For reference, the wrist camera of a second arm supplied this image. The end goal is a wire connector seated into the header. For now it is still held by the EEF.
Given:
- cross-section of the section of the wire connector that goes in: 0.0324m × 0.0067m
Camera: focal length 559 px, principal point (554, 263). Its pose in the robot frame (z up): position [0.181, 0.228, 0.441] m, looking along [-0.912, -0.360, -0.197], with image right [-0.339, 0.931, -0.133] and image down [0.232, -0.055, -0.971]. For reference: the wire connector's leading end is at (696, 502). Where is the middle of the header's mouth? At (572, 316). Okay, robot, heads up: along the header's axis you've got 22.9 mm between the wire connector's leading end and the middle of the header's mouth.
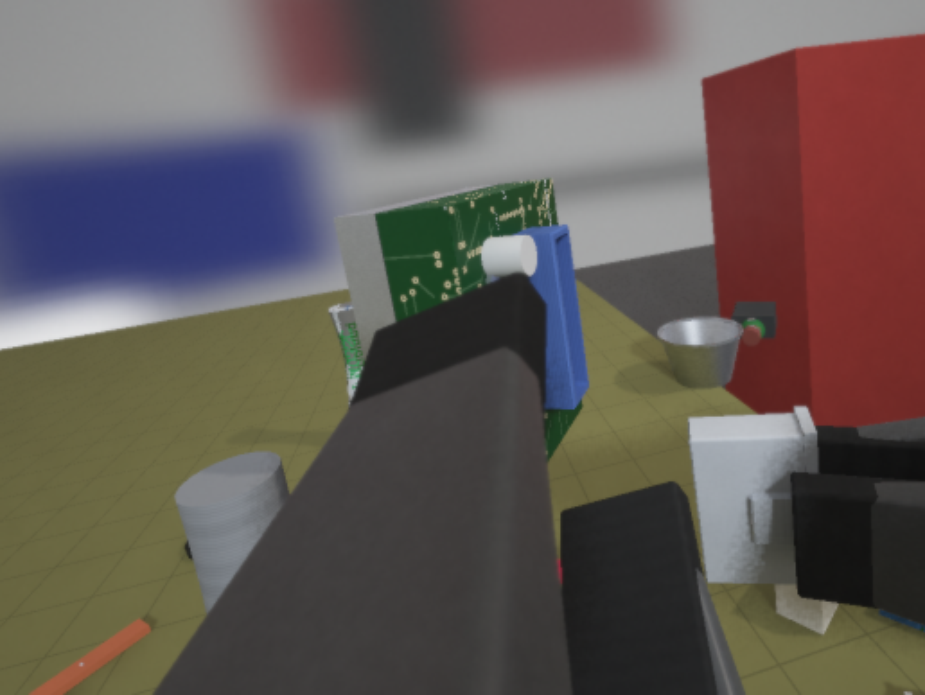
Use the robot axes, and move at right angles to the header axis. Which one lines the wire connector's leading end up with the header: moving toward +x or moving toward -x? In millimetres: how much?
-x, 9.8 mm
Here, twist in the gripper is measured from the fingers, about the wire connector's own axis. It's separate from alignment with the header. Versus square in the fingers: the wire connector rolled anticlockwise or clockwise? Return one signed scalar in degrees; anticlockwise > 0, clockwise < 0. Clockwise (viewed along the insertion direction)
+8.0
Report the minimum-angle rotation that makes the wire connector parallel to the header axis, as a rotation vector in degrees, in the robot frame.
[-1, 0, -8]
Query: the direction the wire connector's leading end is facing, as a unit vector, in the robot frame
[0.15, -0.99, -0.02]
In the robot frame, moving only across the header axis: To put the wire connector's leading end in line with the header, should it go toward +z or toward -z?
+z
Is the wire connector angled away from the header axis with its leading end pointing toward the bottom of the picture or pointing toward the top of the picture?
down
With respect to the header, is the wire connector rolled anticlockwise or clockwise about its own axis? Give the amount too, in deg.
anticlockwise, 7.9 degrees
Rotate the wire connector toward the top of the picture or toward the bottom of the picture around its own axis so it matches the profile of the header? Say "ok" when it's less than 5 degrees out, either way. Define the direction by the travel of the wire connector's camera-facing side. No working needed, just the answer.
up
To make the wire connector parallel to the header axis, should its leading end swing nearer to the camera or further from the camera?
further
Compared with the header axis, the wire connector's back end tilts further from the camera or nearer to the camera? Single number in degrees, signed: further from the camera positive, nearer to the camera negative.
+7.0
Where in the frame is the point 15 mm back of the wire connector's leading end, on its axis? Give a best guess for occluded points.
(784, 501)
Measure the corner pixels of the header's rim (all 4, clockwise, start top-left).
(555, 239), (567, 232), (587, 384), (577, 400)
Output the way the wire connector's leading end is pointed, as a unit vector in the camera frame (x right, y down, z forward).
[-0.97, 0.11, 0.23]
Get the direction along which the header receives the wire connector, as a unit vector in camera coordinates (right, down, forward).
[-0.93, 0.05, 0.36]
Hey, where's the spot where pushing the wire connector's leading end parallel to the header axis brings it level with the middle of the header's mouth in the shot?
(578, 490)
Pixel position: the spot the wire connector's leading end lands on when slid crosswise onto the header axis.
(687, 313)
